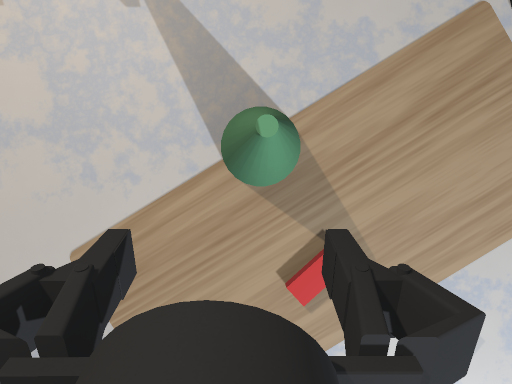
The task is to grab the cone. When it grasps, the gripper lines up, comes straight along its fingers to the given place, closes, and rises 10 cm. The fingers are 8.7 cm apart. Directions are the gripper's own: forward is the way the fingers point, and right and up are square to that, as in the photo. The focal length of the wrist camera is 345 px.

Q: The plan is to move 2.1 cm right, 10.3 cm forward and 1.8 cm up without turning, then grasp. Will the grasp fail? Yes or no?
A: No

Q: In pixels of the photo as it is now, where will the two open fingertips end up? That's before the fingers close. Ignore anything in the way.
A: (206, 152) and (327, 153)

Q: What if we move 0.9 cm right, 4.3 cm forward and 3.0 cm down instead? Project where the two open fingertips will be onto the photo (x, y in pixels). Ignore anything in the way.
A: (177, 255) and (320, 255)

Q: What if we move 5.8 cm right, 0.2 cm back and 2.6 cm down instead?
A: (260, 300) and (439, 299)

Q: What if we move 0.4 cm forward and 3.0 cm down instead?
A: (144, 298) and (316, 298)

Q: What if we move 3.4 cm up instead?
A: (123, 180) and (330, 181)

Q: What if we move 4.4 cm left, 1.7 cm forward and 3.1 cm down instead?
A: (68, 284) and (230, 284)

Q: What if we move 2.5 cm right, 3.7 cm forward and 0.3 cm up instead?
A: (199, 211) and (355, 212)

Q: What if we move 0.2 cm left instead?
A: (130, 251) and (319, 251)

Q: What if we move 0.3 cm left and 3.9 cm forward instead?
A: (150, 213) and (304, 214)
